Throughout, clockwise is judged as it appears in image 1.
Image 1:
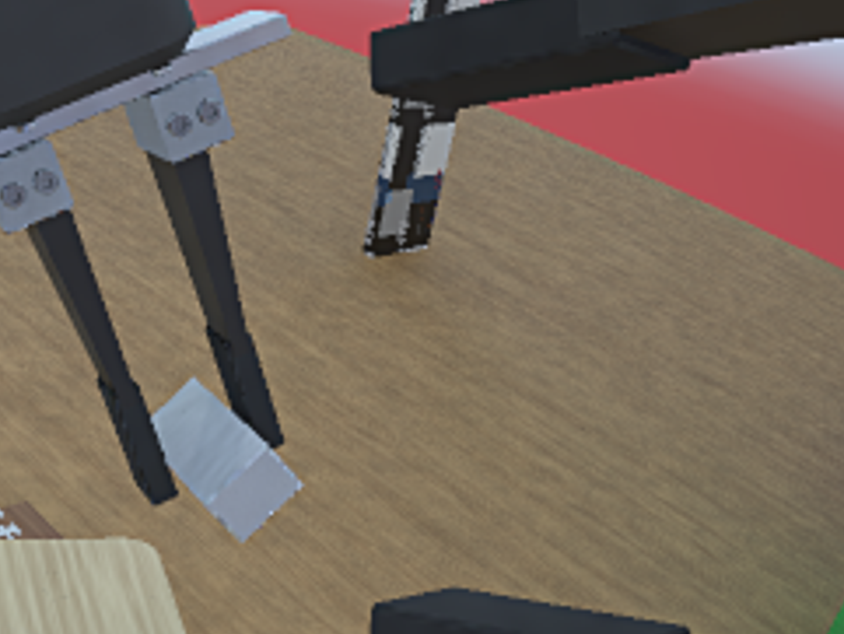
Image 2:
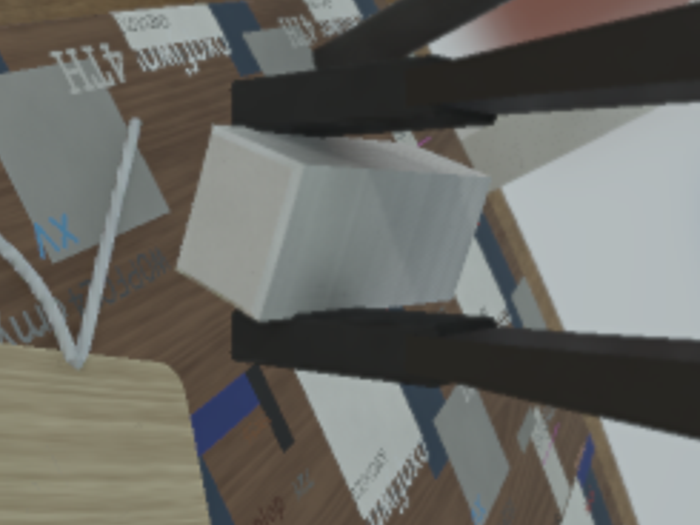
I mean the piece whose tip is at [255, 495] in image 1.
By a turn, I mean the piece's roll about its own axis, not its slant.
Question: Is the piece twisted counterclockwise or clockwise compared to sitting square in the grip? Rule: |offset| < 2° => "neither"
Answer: counterclockwise

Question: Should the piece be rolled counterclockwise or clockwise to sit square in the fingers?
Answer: clockwise
